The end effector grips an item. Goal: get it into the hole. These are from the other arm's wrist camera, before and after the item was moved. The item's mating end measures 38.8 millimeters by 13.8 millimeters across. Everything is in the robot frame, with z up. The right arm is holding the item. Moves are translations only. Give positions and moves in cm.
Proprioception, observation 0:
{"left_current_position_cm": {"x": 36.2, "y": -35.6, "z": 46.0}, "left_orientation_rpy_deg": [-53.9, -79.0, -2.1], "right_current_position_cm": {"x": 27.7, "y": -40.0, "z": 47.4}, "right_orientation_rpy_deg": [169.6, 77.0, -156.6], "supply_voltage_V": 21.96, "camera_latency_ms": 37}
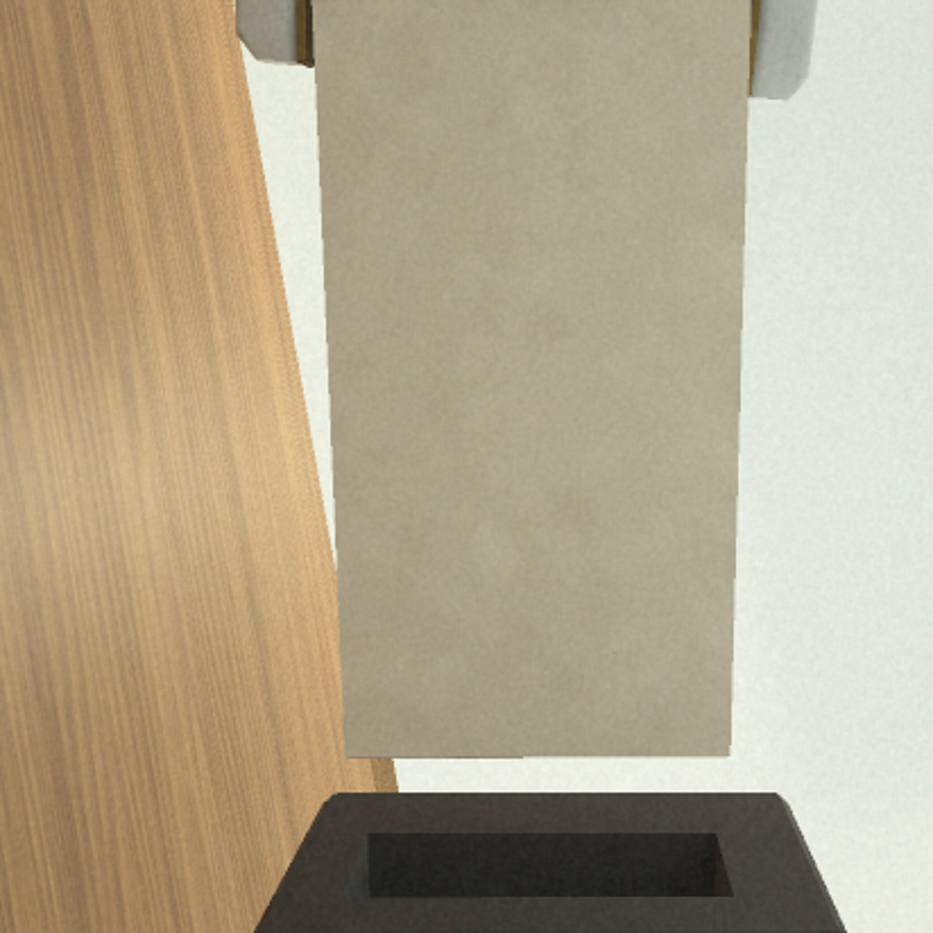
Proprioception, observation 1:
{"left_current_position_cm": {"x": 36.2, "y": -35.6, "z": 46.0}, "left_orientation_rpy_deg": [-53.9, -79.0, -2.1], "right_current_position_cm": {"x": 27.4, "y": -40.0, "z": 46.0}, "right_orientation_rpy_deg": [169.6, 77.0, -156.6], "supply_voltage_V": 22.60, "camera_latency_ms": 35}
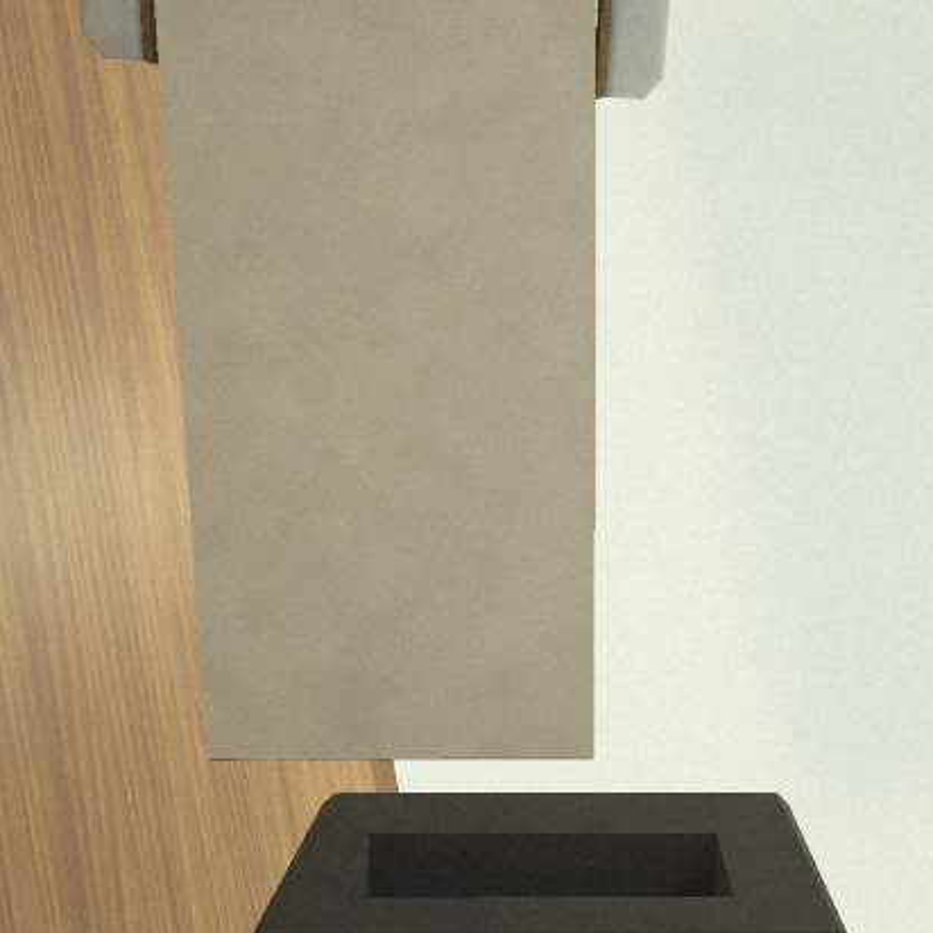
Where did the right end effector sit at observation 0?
{"x": 27.7, "y": -40.0, "z": 47.4}
